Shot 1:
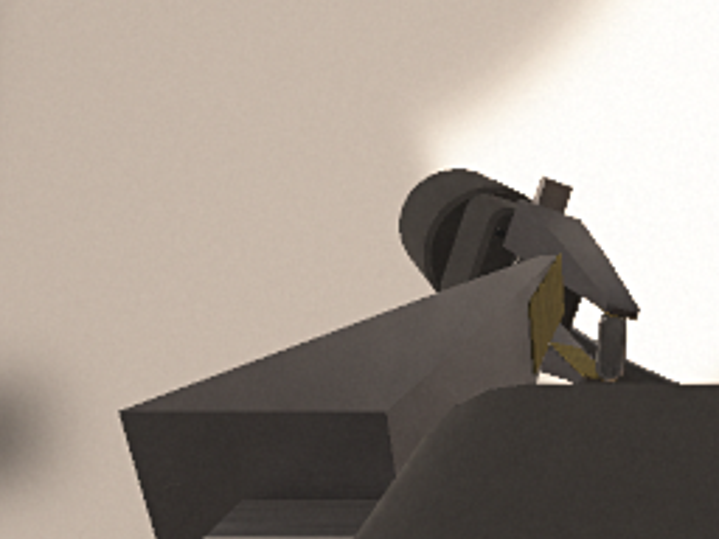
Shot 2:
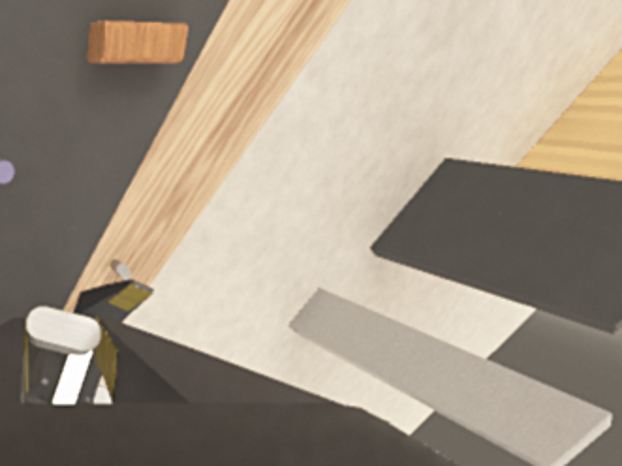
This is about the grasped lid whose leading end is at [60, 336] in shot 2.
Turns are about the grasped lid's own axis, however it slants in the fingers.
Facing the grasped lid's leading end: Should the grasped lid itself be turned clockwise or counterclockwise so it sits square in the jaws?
Clockwise

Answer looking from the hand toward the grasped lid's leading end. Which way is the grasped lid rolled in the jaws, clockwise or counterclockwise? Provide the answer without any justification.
Clockwise

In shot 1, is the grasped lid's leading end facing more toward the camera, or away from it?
Toward

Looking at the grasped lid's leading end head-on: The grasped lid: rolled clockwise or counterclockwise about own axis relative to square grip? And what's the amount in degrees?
Counterclockwise, 15°
